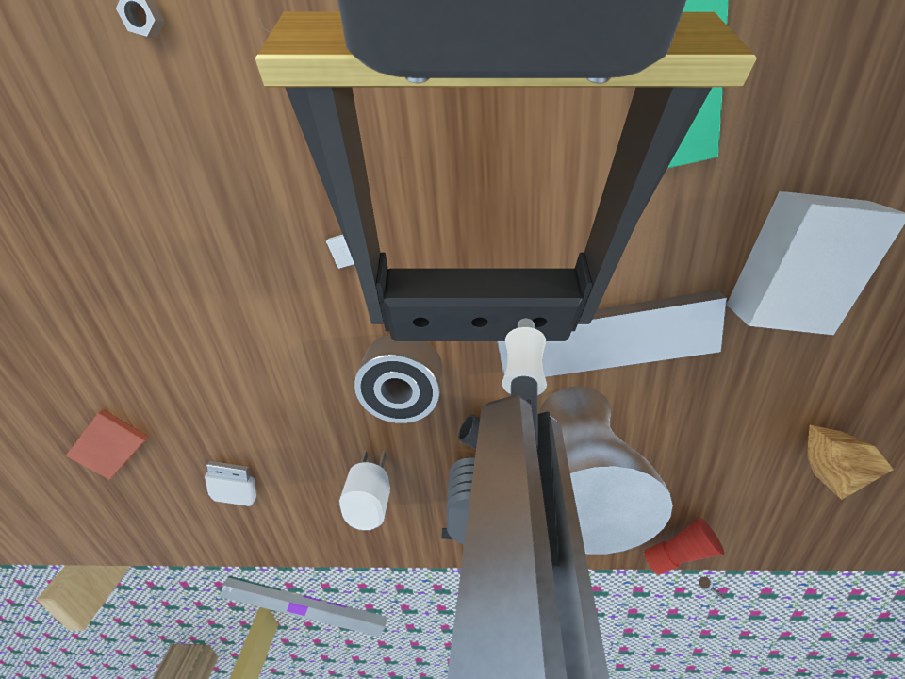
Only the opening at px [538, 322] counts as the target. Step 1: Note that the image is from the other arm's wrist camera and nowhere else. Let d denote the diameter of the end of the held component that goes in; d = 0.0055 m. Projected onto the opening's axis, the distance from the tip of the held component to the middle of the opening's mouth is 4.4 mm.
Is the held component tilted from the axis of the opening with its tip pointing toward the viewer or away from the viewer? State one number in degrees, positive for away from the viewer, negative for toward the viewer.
9.9
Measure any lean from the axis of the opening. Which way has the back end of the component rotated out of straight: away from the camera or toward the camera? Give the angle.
Toward the camera, 9.9°
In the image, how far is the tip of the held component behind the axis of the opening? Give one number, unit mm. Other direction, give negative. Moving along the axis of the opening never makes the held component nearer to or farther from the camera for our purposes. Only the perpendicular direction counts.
-6
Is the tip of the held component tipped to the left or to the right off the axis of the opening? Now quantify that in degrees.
Right, 5.6°
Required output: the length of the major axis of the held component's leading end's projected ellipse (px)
17 px
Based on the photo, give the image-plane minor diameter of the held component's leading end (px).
12 px
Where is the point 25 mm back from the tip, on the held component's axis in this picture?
(524, 382)
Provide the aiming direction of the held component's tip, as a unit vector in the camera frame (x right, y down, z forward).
[0.13, -0.72, 0.68]
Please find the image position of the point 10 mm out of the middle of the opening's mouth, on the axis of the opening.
(541, 346)
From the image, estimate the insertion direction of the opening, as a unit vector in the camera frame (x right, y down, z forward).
[0.00, -0.82, 0.57]
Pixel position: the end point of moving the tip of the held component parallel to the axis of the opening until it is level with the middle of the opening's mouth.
(524, 313)
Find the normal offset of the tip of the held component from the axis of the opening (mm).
8 mm
